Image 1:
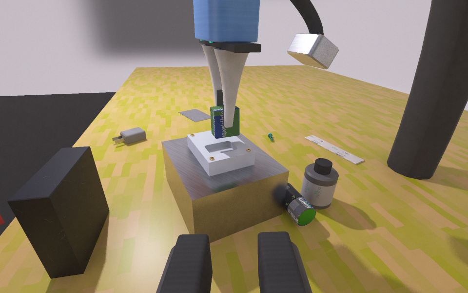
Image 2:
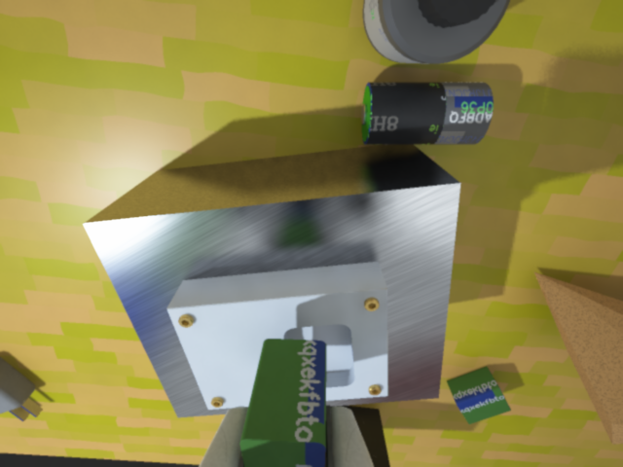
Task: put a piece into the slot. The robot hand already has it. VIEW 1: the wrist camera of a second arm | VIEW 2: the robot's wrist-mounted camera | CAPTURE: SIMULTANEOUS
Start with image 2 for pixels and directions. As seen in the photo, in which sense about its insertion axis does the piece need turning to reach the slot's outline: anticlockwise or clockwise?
anticlockwise
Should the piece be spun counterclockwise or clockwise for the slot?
Counterclockwise
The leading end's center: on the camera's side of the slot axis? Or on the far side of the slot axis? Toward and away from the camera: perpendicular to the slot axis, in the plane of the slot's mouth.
camera's side
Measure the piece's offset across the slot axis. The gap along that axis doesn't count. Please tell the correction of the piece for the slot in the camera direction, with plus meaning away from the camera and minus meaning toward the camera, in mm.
+8 mm
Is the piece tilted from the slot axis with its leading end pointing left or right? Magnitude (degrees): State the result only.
right, 3°
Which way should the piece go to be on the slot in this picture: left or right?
right
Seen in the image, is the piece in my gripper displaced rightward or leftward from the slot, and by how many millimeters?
Leftward, 9 mm
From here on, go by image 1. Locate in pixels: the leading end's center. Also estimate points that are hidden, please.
(225, 134)
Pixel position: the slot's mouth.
(221, 147)
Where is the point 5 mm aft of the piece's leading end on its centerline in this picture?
(225, 129)
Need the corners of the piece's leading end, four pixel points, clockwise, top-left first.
(211, 132), (234, 129), (240, 135), (215, 139)
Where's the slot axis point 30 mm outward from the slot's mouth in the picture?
(220, 122)
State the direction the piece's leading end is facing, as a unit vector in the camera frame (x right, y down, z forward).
[0.01, 0.91, 0.42]
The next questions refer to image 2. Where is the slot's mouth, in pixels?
(320, 358)
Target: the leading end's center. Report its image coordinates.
(295, 370)
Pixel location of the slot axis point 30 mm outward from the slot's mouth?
(323, 440)
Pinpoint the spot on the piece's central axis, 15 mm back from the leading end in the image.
(291, 413)
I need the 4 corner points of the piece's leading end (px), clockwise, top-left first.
(262, 337), (326, 340), (325, 398), (268, 396)
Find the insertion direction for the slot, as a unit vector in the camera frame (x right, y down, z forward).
[0.00, -0.47, 0.88]
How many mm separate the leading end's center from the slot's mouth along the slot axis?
12 mm
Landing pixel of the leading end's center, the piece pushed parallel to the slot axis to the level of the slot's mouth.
(297, 343)
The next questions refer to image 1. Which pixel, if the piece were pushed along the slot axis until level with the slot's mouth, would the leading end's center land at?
(225, 143)
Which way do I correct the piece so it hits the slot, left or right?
left
